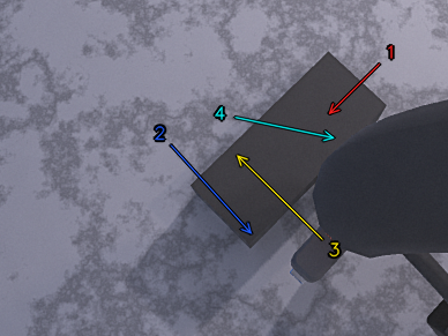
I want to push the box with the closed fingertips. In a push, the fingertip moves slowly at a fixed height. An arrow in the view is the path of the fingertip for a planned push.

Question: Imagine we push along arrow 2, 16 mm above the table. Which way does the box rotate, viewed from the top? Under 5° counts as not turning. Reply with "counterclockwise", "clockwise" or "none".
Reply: counterclockwise
